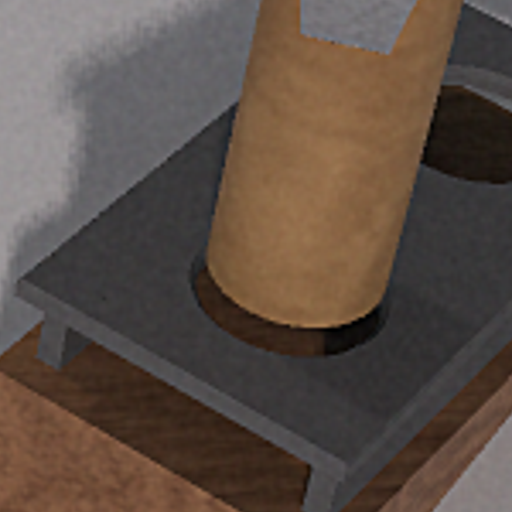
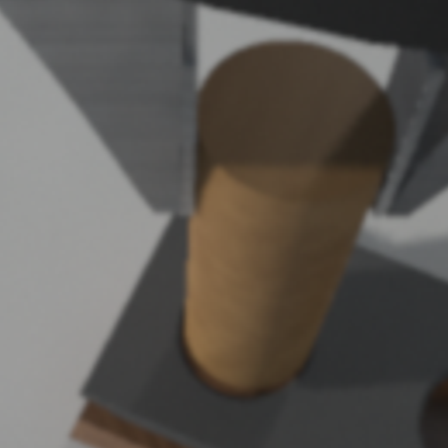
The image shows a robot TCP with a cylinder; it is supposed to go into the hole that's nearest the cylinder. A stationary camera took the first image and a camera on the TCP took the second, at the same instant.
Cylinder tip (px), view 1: (296, 266)
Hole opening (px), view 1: (290, 288)
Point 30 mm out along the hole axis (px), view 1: (344, 63)
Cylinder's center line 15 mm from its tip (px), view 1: (323, 156)
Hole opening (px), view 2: (247, 333)
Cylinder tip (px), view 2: (250, 326)
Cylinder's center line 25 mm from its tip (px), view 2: (268, 247)
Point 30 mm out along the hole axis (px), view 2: (269, 238)
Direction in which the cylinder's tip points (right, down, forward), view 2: [0.01, 0.48, 0.88]
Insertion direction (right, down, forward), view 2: [0.00, 0.48, 0.88]
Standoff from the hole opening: 3.1 mm
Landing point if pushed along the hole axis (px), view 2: (248, 334)
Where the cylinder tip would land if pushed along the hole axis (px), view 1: (291, 287)
